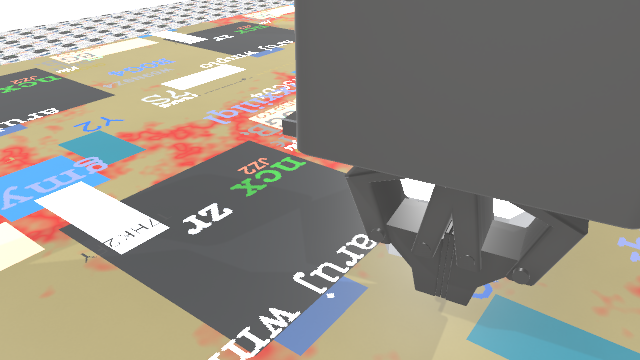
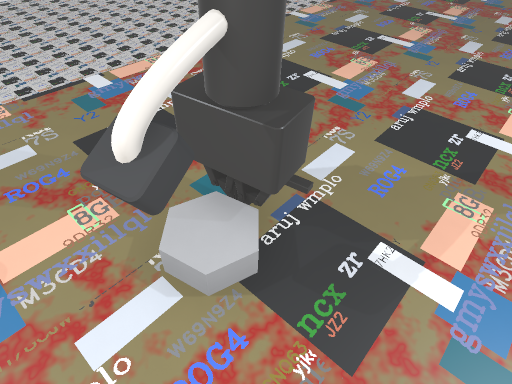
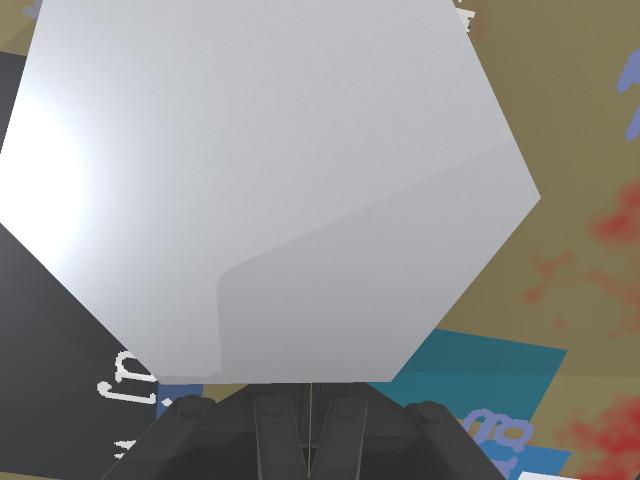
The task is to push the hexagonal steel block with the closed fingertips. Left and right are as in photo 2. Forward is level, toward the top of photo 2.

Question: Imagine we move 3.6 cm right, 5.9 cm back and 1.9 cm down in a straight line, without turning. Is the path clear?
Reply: No
